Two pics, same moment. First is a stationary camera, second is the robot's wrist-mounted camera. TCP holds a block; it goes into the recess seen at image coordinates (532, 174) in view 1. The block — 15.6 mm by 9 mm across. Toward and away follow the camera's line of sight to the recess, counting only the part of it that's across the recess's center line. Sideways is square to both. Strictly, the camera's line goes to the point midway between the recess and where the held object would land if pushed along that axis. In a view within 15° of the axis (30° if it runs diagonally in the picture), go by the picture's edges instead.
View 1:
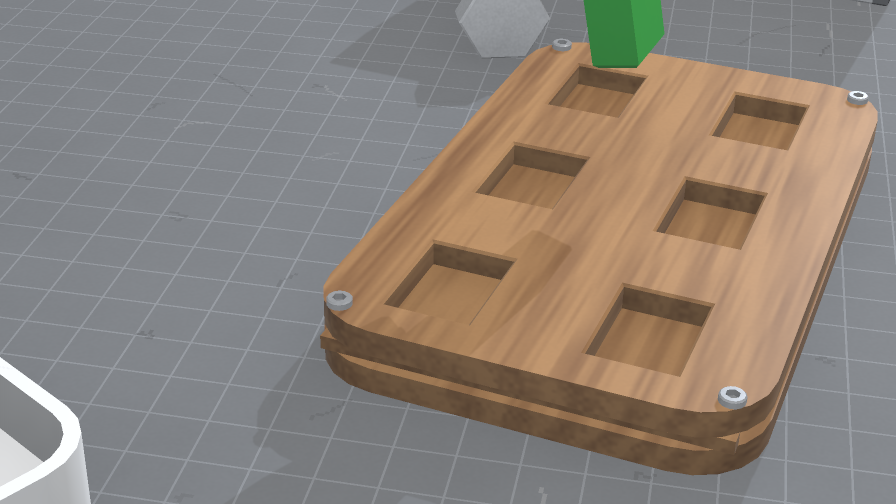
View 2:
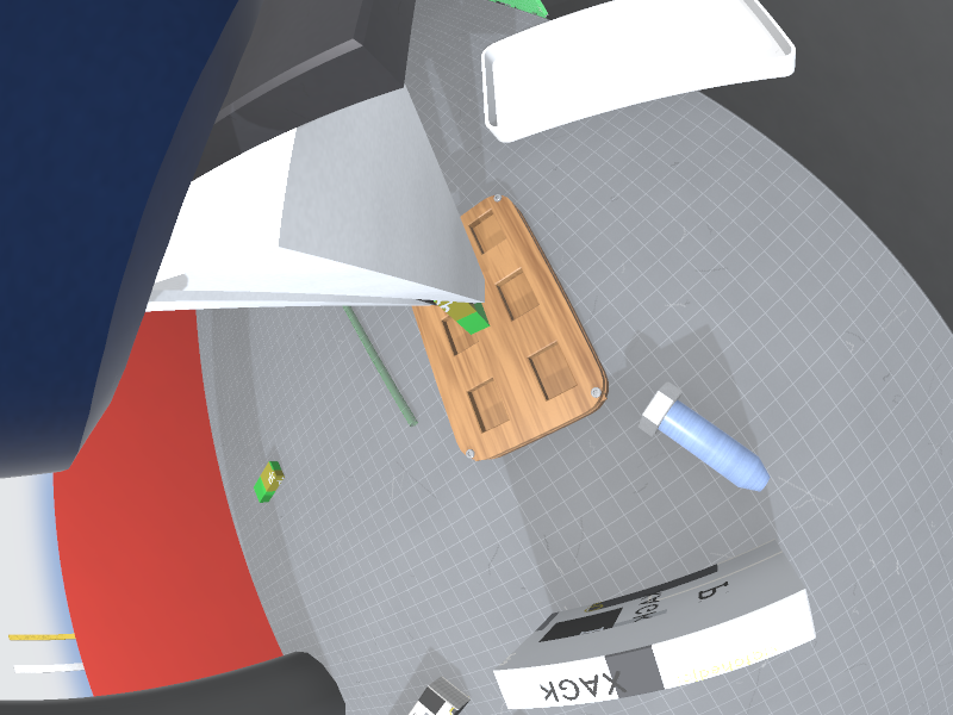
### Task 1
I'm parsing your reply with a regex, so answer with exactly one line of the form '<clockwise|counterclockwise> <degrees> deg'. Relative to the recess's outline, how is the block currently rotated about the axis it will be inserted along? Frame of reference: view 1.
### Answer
clockwise 2 deg

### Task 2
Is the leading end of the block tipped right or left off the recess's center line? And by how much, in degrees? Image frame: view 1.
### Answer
Right, 11°

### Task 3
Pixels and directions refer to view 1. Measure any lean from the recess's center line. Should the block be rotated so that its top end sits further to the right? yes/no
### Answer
yes

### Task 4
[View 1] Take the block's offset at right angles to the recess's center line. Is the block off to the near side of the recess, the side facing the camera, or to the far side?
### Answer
far

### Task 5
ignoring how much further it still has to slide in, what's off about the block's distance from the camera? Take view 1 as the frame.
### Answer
it's too far

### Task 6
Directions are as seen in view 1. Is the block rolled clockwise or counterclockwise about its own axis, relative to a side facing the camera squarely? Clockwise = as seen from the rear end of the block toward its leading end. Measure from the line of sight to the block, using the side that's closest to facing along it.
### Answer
Clockwise

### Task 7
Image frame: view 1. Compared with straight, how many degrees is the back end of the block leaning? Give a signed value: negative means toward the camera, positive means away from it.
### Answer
+3°

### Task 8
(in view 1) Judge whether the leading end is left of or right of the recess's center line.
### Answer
Right

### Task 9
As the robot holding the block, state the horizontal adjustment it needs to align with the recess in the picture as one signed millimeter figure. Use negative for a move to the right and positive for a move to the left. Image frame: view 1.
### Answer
+17 mm

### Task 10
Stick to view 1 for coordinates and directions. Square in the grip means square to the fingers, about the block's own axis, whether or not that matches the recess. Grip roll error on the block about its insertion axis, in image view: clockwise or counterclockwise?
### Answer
counterclockwise

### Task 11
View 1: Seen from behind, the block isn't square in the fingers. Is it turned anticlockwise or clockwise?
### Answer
anticlockwise
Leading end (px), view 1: [629, 53]
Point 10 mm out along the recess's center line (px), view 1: [534, 127]
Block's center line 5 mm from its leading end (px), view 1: [626, 29]
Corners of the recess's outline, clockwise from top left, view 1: [514, 142], [587, 157], [551, 207], [474, 191]
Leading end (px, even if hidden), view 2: [475, 315]
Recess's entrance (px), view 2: [516, 293]
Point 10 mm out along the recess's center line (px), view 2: [507, 287]
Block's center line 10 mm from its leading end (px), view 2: [467, 307]
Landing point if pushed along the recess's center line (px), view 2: [500, 328]
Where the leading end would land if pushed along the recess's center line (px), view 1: [619, 163]

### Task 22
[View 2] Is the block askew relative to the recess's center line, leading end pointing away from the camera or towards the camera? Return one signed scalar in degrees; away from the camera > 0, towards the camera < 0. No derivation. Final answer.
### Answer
6

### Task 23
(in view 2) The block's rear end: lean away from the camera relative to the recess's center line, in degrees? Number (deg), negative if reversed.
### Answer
-6
